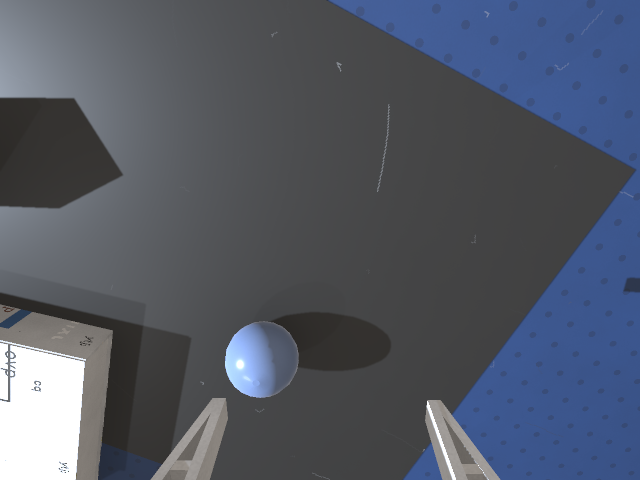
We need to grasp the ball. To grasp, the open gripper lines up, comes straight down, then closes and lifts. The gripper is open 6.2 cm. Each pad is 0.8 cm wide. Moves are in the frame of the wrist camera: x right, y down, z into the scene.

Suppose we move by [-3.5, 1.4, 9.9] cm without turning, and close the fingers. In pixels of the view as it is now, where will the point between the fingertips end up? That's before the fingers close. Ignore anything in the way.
[261, 358]

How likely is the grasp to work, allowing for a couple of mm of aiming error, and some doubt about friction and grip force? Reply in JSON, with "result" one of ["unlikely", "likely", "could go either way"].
{"result": "likely"}

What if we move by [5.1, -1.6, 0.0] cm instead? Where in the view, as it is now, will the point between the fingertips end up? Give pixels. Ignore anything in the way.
[491, 357]

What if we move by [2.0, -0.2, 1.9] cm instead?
[380, 381]

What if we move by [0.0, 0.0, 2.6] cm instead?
[325, 379]

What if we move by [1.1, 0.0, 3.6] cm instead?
[350, 370]

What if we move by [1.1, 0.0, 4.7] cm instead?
[349, 361]

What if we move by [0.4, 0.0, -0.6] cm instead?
[338, 418]
